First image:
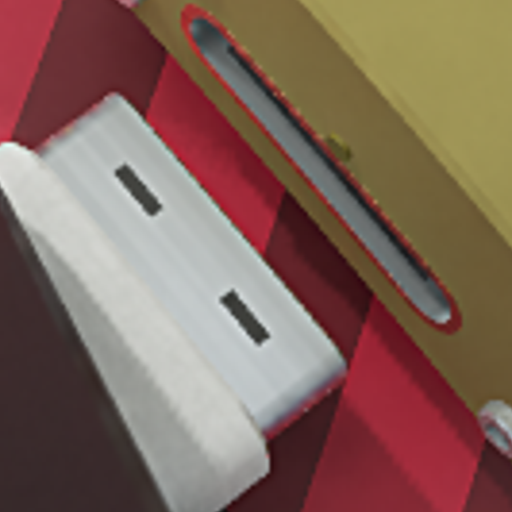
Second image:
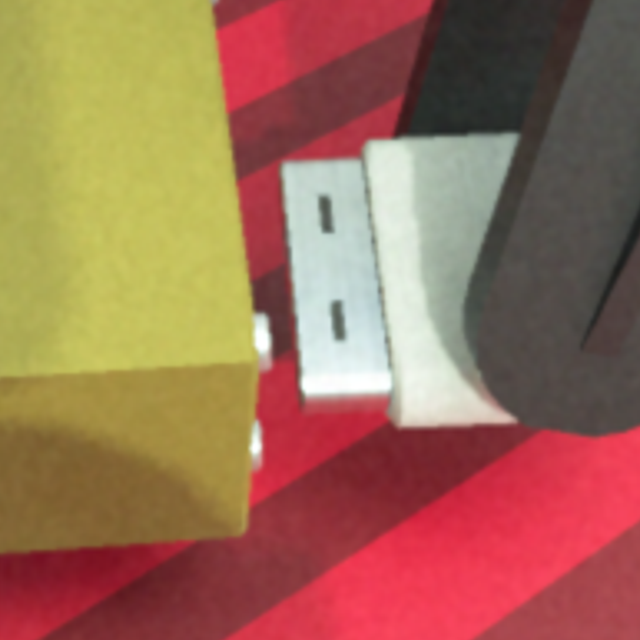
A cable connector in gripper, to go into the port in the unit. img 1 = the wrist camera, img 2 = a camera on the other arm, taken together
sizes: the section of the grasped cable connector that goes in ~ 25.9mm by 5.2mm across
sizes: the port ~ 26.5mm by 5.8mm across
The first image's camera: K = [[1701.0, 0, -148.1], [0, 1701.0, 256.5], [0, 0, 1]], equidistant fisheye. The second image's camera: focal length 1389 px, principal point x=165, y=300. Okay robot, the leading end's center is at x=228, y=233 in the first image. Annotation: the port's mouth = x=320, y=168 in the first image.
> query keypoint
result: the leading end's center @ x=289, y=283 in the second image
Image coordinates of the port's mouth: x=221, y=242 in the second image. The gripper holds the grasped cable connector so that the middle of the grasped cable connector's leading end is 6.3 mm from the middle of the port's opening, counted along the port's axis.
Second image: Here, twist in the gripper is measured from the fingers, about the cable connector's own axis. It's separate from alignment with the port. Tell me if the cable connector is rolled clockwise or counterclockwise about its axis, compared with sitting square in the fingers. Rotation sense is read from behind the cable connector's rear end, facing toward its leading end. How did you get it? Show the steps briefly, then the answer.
Across its leading end, its midline runs from x=278, y=168 to x=300, y=409
Square in the fingers, that would run from x=277, y=221 to x=303, y=356
So it's rolled about 30° counterclockwise
Answer: counterclockwise
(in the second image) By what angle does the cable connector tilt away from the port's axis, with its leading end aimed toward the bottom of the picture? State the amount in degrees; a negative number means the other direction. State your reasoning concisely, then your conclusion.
Leading end at x=289, y=283
10 mm back along its center line: x=397, y=278
If it were straight, that would be at x=396, y=276
The difference has a component of 1.5 px toward the bottom of the picture
At about 10.85 px/mm, that's 1.5 / 10.85 = 0.1 mm
Its rear end leans asin(0.1 / 10) = 1° that way, so its leading end points toward the top of the picture
Answer: -1
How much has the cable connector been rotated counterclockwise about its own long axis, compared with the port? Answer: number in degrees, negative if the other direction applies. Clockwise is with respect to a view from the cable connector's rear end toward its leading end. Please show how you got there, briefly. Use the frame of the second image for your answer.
Across its leading end, its midline runs from x=278, y=168 to x=300, y=409
Matched to the port, that would run from x=277, y=179 to x=301, y=400
So it's rolled about 7° counterclockwise
Answer: 7
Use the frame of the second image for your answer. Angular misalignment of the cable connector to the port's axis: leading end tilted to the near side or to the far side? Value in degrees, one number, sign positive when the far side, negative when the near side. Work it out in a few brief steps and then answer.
Leading end at x=289, y=283
10 mm back along its center line: x=397, y=278
If it were straight, that would be at x=396, y=276
The difference has a component of 1.0 px to the near side
At about 2.18 px/mm, that's 1.0 / 2.18 = 0.5 mm
Its rear end leans asin(0.5 / 10) = 3° that way, so its leading end points to the far side
Answer: 3
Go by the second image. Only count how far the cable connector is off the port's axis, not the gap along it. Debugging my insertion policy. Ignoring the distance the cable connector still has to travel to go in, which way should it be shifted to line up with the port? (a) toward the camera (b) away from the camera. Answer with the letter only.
a
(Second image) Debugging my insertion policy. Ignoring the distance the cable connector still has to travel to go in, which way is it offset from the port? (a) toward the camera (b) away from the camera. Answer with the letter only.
b
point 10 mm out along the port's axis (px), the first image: x=211, y=260
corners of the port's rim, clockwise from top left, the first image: x=199, y=6, x=460, y=312, x=434, y=327, x=186, y=35
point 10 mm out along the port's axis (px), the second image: x=332, y=235
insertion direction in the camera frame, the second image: [-1.00, 0.06, -0.03]
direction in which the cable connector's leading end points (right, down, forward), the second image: [-1.00, 0.05, 0.01]
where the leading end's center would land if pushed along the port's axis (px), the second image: x=221, y=287
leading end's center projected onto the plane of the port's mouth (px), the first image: x=294, y=179
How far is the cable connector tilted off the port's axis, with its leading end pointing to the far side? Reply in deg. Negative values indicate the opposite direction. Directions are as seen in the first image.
1
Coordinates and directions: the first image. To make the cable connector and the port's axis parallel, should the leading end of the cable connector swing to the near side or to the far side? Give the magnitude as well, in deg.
near side, 1°
